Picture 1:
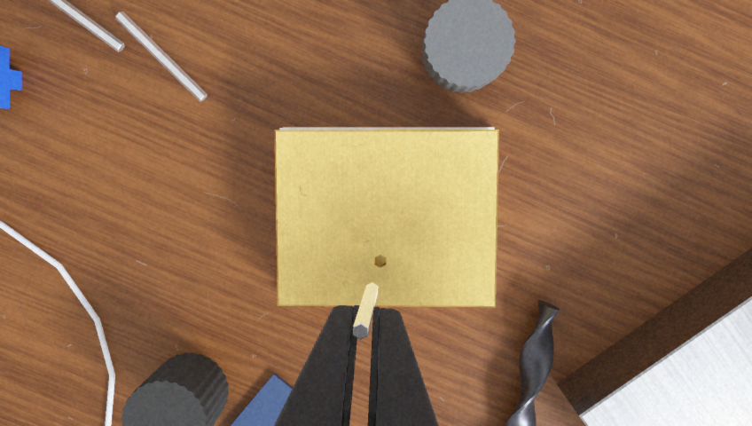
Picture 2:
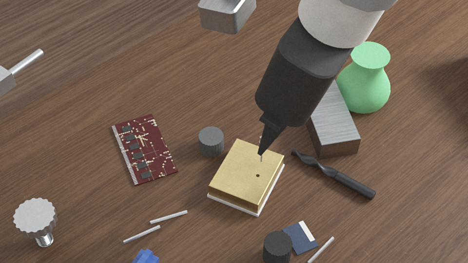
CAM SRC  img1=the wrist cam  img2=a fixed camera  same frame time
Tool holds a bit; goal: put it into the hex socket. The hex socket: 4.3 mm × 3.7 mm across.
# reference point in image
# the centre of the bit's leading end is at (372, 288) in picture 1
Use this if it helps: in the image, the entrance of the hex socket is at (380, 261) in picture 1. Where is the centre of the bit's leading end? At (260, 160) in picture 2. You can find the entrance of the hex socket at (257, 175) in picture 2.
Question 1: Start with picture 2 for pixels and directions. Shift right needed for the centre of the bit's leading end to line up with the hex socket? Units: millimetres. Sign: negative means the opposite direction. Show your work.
Tip at (260, 160), hex socket at (257, 175)
Gap along the axis ≈ 28.4 mm
Pushed straight in, it lands at (259, 177)
Its miss has a component of 1.5 px right
Scale that way ≈ 0.97 px/mm
Offset = 1.5 / 0.97 = 1.5 mm
Answer: -1.5
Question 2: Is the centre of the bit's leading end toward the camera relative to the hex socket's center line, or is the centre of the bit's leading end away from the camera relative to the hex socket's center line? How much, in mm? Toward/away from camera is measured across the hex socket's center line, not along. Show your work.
Tip at (260, 160), hex socket at (257, 175)
Gap along the axis ≈ 28.4 mm
Pushed straight in, it lands at (259, 177)
Its miss has a component of 1.9 px toward the camera
Scale that way ≈ 0.79 px/mm
Offset = 1.9 / 0.79 = 2.4 mm
Answer: Toward, 2.4 mm
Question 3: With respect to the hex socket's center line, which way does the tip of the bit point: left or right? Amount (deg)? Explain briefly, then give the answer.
Tip at (260, 160)
10 mm back along its center line: (260, 155)
If it were straight, that would be at (260, 154)
The difference has a component of 0.1 px left
At about 1.02 px/mm, that's 0.1 / 1.02 = 0.1 mm
Its back end leans asin(0.1 / 10) = 1° that way, so its tip points right
Answer: Right, 1 degree
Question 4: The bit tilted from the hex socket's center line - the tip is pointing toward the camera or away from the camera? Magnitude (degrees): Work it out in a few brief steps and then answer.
If it were straight, the bit would be seen about 37° from end-on
It's seen about 36° from end-on
Its back end leans 37 - 36 = 1° toward the camera, so its tip points away from the camera
Answer: Away, 1 degree
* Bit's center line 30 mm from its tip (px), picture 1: (363, 319)
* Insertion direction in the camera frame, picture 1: [0.02, -0.10, 0.99]
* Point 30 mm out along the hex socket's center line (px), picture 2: (259, 158)
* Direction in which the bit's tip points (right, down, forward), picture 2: [0.00, 0.62, 0.79]
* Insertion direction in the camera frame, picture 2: [-0.01, 0.64, 0.77]
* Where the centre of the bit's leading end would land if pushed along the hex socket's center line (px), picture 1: (374, 268)
